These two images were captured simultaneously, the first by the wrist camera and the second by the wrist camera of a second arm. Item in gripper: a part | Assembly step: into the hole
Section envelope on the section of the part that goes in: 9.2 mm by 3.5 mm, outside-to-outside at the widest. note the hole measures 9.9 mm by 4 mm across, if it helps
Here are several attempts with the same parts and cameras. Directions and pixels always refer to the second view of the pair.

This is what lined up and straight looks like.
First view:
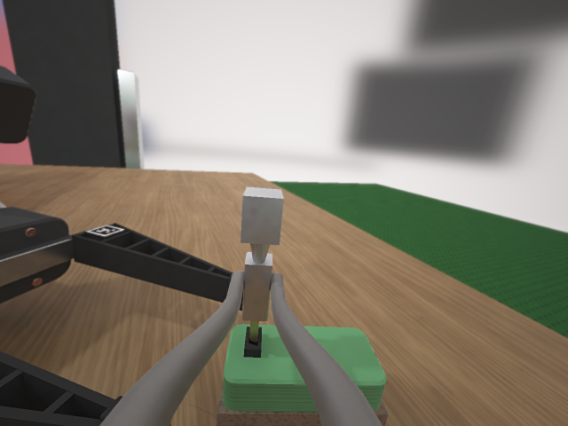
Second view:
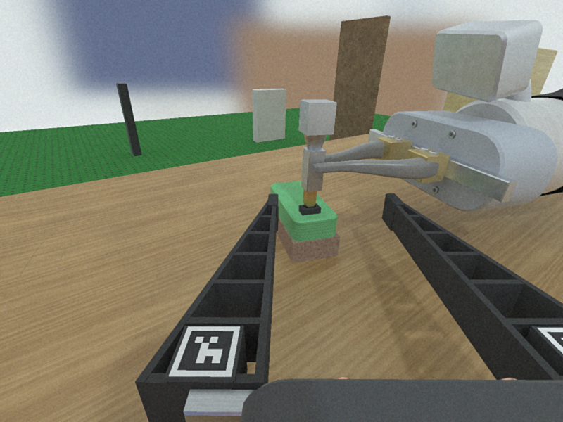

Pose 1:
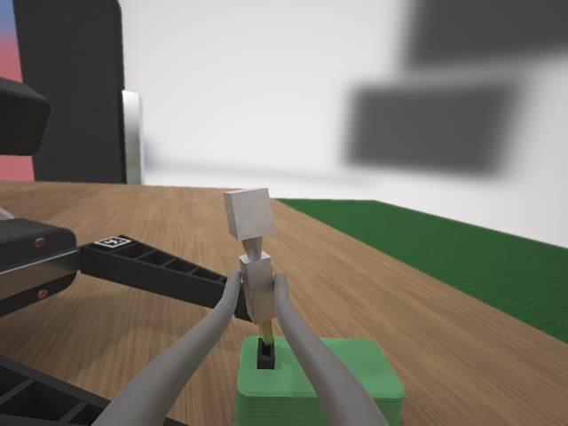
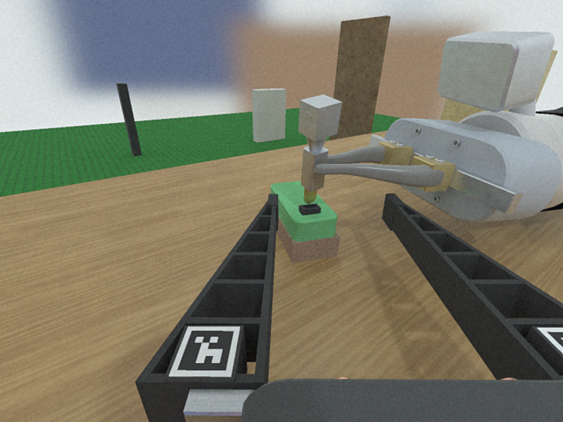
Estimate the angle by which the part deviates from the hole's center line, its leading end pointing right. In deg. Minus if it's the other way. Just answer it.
-1.3

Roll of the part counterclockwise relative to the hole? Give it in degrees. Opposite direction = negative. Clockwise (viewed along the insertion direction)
20.1

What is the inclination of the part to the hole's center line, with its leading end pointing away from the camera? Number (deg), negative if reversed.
12.4
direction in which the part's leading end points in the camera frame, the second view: [-0.02, 0.76, 0.64]
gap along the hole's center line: 3 mm

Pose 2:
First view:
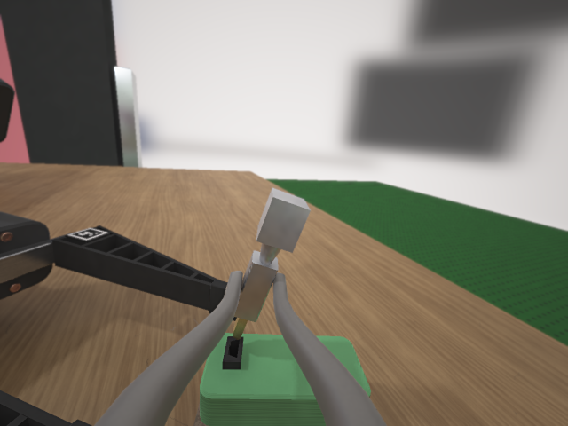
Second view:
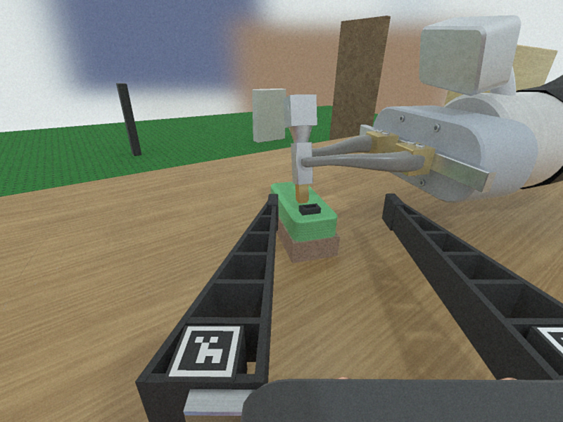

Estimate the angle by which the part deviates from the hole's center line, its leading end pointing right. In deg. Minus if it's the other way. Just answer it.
6.0

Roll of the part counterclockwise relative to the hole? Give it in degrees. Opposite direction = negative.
0.0

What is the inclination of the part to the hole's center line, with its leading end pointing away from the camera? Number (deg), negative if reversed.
-14.6
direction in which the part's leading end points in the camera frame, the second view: [0.05, 0.97, 0.22]
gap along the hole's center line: 3 mm

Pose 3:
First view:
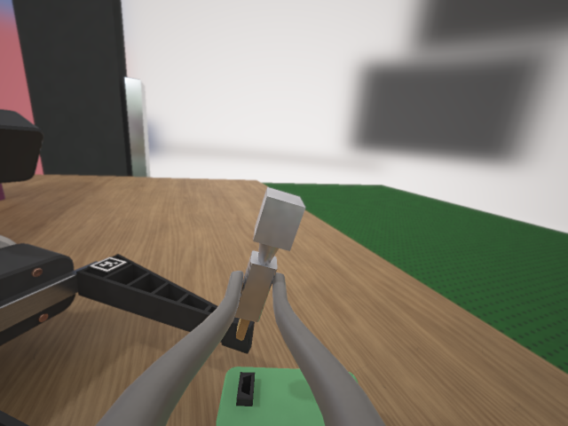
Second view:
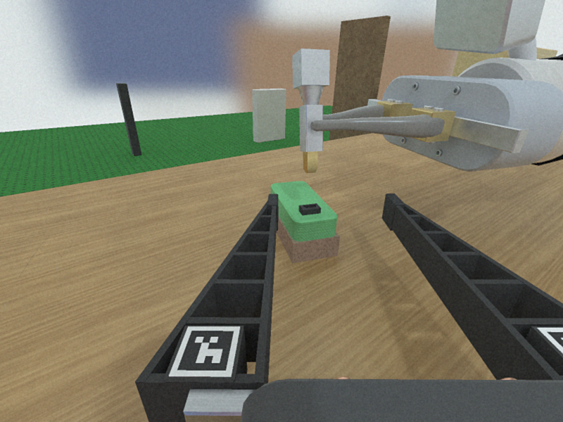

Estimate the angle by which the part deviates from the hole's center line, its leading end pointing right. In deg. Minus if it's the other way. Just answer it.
4.8

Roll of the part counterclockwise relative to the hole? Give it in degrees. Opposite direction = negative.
1.2

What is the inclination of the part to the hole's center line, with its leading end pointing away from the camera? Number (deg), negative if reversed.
-11.9
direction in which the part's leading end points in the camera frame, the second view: [0.04, 0.96, 0.26]
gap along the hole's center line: 25 mm
